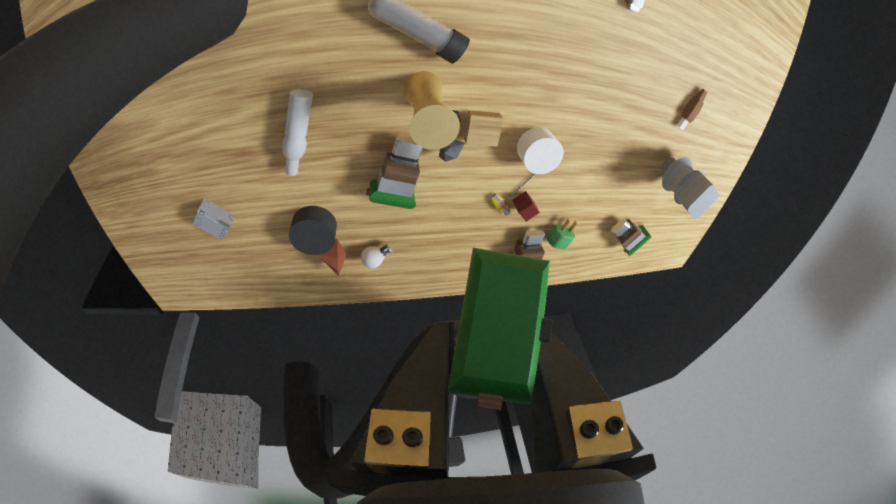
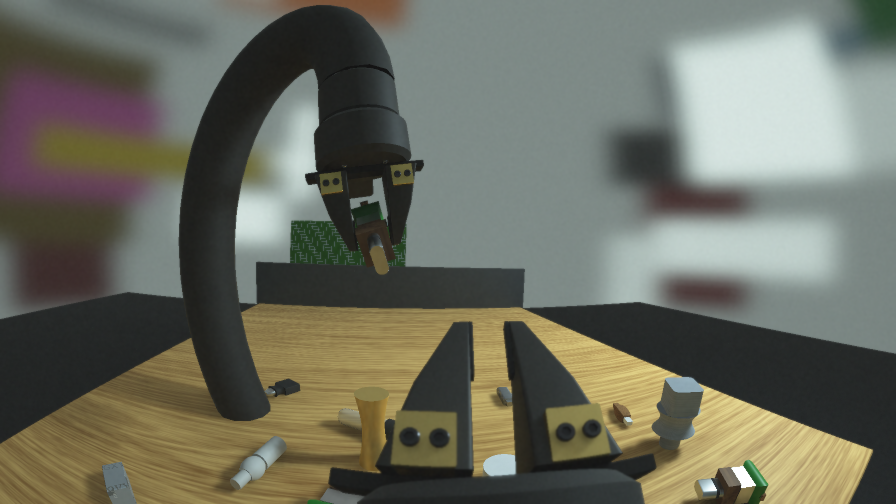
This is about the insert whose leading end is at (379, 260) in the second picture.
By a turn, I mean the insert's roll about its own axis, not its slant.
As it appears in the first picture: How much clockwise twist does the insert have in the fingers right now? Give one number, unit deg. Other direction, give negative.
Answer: 10
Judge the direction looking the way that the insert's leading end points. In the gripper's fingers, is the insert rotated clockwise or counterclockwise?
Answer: clockwise
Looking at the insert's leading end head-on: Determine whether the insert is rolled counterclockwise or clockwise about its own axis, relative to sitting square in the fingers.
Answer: counterclockwise
